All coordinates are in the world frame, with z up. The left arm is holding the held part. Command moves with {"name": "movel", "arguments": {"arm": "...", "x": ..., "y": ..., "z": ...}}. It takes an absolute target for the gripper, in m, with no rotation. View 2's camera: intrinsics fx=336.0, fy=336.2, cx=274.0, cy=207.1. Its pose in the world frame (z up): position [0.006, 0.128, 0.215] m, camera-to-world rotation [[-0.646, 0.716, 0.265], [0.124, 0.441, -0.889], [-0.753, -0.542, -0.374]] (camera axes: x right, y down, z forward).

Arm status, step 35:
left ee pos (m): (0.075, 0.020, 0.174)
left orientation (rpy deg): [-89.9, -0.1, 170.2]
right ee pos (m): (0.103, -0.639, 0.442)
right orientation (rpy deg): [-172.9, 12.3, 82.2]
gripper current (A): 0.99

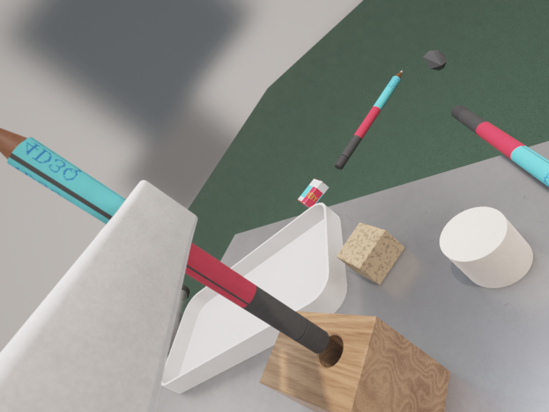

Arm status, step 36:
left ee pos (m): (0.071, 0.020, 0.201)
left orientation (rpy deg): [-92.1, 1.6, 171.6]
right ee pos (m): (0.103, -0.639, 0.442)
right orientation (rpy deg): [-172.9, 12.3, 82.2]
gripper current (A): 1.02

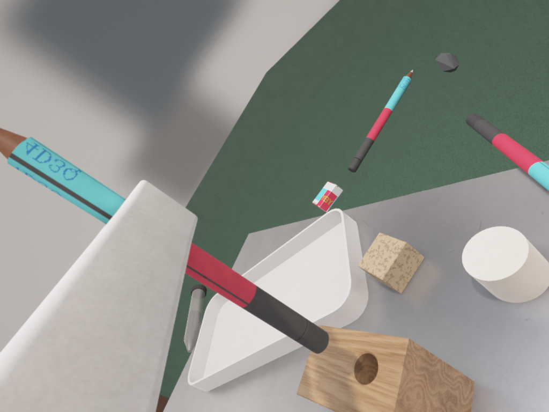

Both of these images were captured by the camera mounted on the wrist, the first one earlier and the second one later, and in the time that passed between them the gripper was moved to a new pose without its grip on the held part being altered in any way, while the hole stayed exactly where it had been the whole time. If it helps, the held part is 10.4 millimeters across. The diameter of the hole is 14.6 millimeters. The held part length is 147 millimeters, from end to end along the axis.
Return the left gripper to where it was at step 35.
{"name": "movel", "arguments": {"arm": "left", "x": 0.075, "y": 0.020, "z": 0.174}}

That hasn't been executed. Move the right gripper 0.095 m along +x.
{"name": "movel", "arguments": {"arm": "right", "x": 0.198, "y": -0.639, "z": 0.442}}

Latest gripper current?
1.02 A
